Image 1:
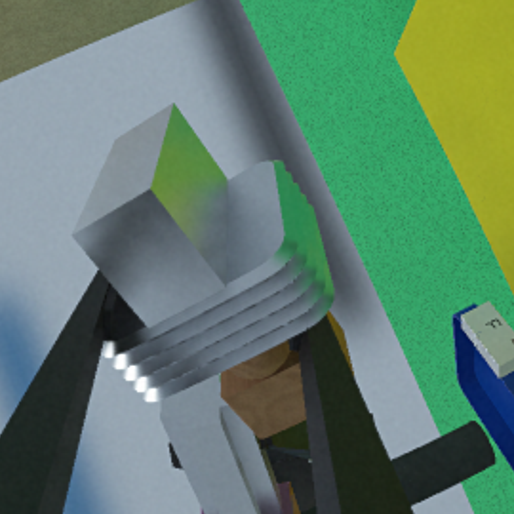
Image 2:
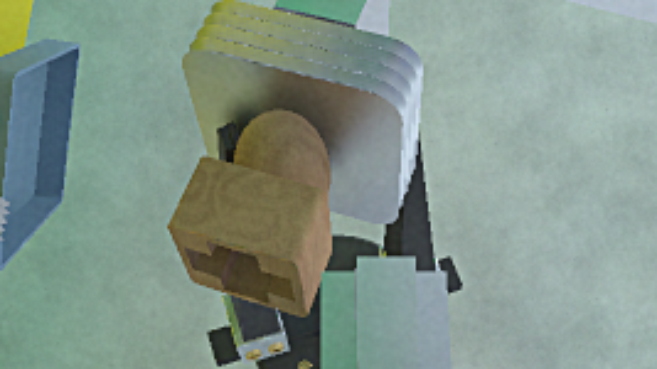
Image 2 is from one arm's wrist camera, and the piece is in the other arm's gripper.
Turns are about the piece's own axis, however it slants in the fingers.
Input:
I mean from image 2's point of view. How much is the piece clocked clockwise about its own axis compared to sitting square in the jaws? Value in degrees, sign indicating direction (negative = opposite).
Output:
0
